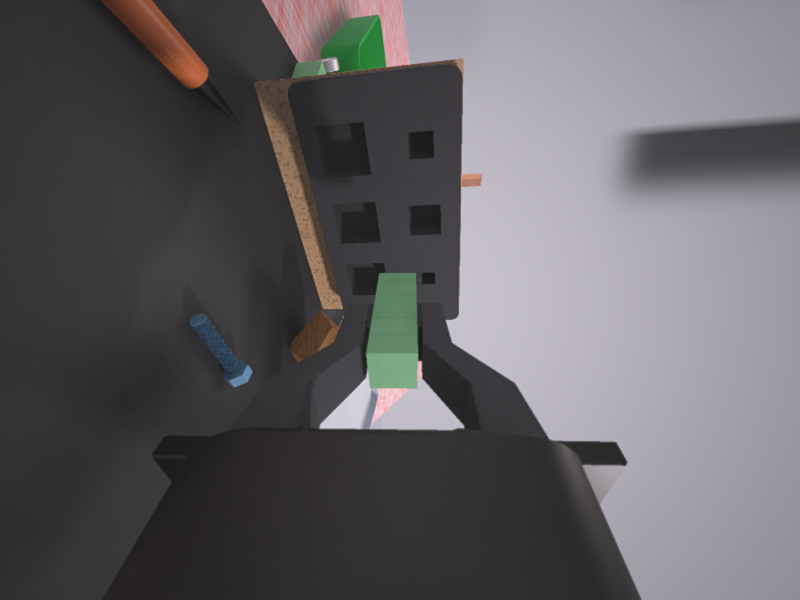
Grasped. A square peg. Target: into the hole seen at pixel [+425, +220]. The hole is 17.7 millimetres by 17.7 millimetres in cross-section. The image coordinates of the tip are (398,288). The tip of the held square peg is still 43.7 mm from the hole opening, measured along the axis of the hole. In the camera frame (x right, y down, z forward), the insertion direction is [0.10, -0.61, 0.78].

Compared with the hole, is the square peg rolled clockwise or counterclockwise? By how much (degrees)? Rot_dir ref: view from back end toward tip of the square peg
Clockwise, 4°
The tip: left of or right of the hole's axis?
Left
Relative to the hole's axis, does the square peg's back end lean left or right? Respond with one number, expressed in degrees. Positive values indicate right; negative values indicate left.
4
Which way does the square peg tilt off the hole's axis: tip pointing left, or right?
Left
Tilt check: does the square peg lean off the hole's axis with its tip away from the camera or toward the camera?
Away
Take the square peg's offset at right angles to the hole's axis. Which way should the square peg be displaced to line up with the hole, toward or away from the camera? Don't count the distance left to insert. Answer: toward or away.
toward
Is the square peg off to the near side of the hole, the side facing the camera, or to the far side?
far
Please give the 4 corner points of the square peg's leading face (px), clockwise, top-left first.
(379,273), (415,273), (415,303), (381,303)
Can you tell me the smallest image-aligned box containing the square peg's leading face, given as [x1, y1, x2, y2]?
[379, 273, 415, 303]
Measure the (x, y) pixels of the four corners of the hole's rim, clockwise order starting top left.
(408,206), (440,204), (441,234), (410,235)
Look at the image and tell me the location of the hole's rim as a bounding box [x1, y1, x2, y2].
[408, 204, 441, 235]
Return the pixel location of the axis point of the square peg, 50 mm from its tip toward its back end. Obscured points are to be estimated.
(393,361)
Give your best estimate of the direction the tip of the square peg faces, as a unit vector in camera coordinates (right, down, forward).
[0.03, -0.56, 0.83]
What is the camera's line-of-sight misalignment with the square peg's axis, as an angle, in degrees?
32°
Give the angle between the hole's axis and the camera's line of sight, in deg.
24°
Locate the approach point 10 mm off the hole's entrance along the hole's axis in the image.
(424,228)
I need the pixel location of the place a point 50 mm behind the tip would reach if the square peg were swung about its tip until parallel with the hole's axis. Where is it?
(383,367)
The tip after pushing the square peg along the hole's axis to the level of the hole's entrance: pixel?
(405,245)
